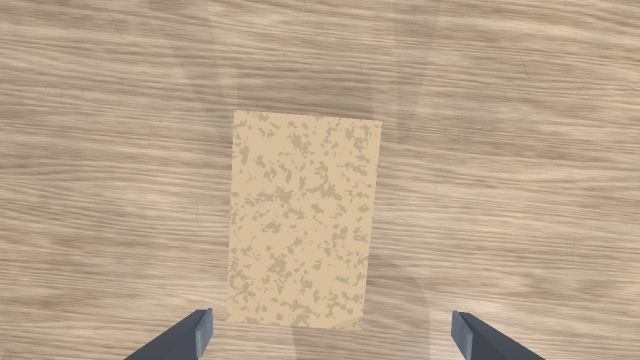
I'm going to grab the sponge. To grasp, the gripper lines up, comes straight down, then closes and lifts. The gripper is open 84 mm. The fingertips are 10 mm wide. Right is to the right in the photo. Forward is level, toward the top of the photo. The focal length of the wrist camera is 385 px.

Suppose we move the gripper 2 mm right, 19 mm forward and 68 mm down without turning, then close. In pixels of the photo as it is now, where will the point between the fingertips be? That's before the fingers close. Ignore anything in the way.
[332, 218]

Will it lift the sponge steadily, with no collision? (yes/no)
no
